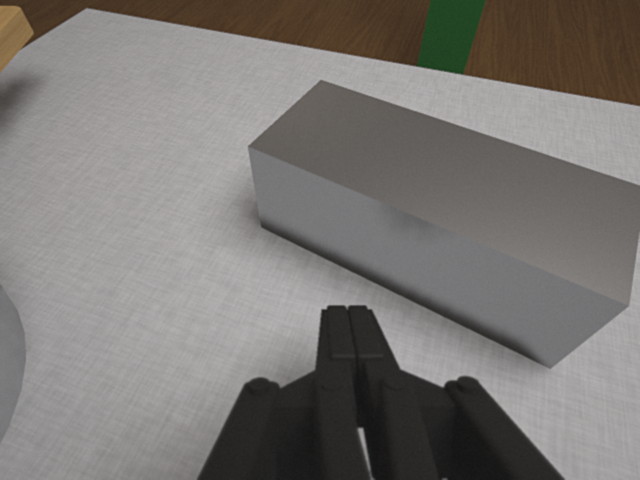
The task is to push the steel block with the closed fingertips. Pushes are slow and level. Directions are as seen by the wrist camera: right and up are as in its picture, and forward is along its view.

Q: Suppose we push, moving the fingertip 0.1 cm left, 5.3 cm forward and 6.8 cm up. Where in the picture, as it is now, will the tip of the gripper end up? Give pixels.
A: [335, 158]

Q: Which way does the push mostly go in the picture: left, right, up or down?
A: up

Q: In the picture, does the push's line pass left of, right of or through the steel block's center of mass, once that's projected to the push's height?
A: Left of it

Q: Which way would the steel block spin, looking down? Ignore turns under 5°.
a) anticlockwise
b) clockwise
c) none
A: b

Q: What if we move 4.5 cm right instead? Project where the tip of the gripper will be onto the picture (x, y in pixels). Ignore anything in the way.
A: [484, 334]

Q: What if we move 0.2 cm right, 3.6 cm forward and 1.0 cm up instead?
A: [344, 290]

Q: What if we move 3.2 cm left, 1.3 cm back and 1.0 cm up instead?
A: [239, 309]

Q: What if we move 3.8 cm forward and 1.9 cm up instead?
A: [340, 267]

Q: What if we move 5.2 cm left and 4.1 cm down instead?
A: [186, 460]
